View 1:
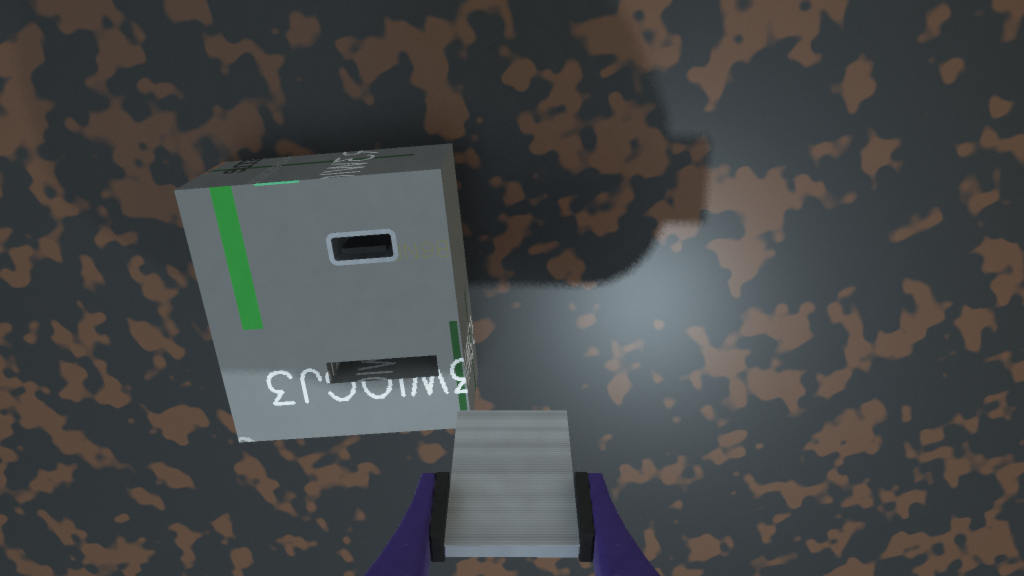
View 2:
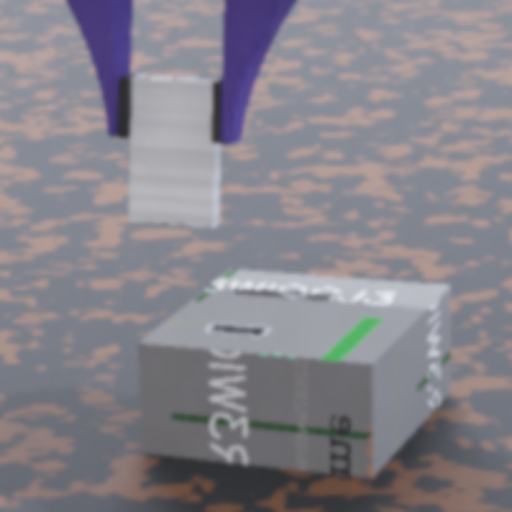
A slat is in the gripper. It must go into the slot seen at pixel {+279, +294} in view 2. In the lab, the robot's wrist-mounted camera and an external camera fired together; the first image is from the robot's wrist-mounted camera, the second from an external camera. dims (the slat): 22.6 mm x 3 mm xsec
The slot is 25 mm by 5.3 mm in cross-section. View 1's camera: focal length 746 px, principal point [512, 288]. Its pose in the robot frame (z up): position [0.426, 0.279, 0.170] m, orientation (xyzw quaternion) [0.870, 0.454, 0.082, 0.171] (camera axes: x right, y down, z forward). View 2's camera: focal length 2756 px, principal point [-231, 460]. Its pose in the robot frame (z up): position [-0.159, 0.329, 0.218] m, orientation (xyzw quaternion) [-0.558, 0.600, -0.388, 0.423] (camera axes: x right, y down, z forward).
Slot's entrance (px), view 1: [382, 369]
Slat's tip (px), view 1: [512, 415]
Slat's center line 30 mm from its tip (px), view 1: [511, 527]
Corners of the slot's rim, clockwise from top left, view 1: [326, 362], [436, 355], [439, 376], [330, 383]
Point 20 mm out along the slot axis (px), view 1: [365, 416]
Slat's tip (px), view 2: [173, 223]
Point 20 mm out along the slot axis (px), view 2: [278, 213]
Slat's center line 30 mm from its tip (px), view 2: [176, 100]
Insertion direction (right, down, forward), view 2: [0.08, 0.94, 0.34]
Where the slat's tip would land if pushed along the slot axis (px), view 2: [174, 278]
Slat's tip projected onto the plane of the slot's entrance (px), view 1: [512, 382]
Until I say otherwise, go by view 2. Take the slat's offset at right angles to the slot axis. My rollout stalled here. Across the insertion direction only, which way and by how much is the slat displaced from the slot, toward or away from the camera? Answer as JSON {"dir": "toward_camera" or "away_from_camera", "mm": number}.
{"dir": "away_from_camera", "mm": 15.3}
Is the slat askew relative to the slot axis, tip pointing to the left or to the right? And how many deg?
Left, 3°
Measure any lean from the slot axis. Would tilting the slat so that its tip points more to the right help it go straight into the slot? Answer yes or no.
yes
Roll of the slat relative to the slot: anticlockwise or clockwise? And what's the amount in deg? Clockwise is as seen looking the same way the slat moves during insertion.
Clockwise, 5°
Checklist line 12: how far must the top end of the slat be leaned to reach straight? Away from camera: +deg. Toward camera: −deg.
-8°
